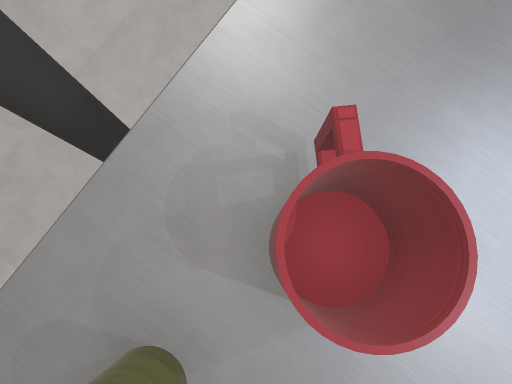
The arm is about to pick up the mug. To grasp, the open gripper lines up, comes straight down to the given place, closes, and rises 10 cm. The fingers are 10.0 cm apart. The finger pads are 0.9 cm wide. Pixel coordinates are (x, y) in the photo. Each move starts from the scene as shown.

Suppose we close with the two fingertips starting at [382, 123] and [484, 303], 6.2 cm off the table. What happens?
It slips out as the fingers close.

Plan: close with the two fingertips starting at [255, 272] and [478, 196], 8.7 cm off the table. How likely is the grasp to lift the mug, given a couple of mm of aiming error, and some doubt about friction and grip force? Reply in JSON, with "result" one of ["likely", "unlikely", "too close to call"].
{"result": "too close to call"}

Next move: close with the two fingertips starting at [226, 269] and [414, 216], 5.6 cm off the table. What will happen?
A finger hits the mug on the way in.
